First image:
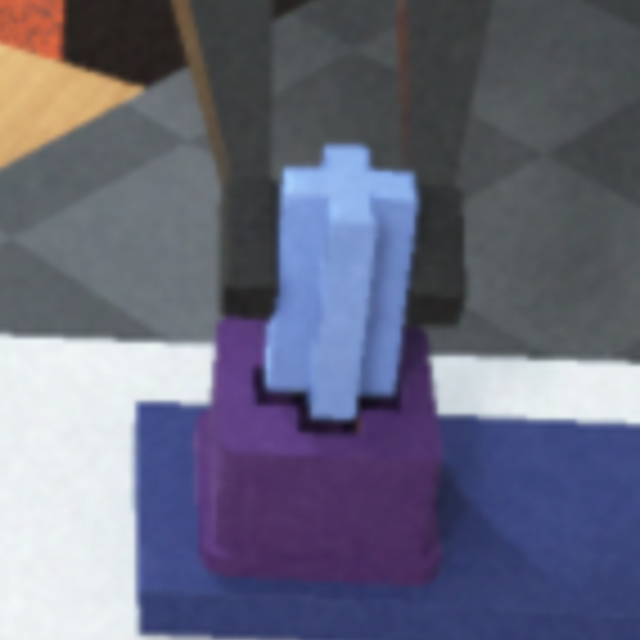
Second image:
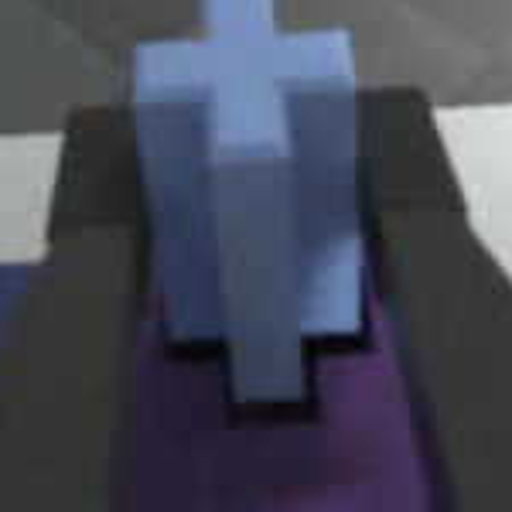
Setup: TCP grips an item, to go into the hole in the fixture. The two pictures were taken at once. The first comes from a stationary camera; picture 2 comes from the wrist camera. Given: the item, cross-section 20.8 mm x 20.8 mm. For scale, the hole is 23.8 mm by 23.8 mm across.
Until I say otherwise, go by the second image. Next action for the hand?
It's lined up and straight, so push it straight in.
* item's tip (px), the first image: (328,383)
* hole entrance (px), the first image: (326,387)
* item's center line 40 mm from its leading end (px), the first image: (349,191)
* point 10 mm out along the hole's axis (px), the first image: (331,341)
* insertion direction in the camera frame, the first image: [0.04, 0.82, 0.58]
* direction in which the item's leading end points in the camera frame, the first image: [0.04, 0.82, 0.57]
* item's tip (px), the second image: (261,308)
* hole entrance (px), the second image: (264,313)
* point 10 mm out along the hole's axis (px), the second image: (260,262)
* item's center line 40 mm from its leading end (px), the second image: (242,75)
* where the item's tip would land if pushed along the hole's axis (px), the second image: (262,314)
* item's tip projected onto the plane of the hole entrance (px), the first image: (328,387)
